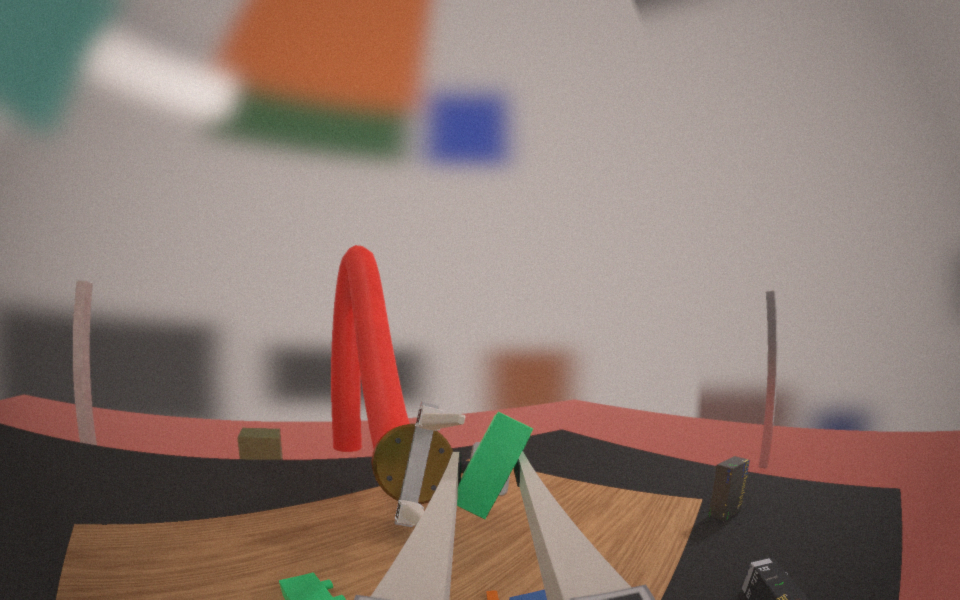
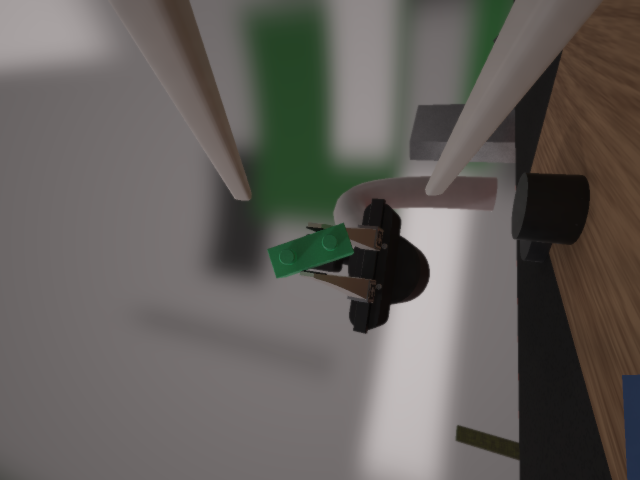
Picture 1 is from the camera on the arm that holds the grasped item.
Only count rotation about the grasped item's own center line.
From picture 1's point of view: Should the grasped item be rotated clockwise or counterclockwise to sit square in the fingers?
Counterclockwise
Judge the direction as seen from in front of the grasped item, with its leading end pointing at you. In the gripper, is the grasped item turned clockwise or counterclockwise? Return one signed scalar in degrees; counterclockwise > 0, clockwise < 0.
+28
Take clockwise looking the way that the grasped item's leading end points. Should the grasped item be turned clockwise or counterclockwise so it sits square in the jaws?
Counterclockwise
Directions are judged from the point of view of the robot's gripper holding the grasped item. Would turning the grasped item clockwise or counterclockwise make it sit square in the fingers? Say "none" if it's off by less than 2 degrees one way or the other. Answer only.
Counterclockwise
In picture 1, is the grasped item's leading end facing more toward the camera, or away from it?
Away
